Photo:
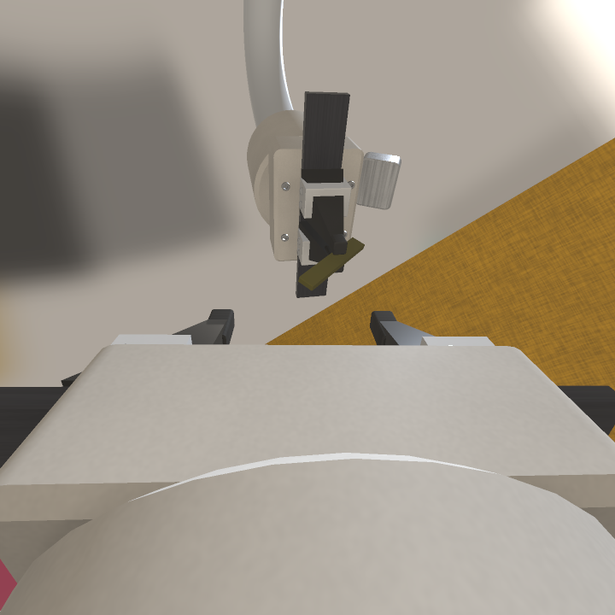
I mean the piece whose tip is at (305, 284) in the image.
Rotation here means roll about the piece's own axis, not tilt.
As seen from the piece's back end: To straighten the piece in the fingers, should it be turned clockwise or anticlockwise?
clockwise
